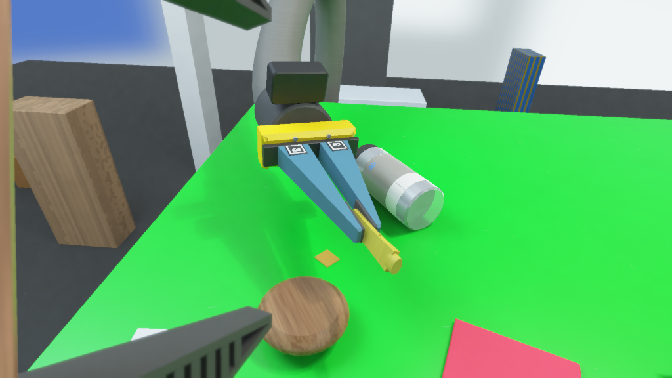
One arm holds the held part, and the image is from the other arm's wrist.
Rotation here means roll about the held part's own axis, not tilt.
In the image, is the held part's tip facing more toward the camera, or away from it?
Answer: toward

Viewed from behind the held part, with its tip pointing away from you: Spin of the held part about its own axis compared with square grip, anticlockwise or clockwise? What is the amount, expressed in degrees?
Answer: anticlockwise, 19°

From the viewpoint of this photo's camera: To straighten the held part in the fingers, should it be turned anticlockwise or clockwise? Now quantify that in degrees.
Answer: anticlockwise, 19°

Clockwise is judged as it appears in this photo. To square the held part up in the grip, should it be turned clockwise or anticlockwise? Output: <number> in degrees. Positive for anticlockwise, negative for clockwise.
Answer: 19
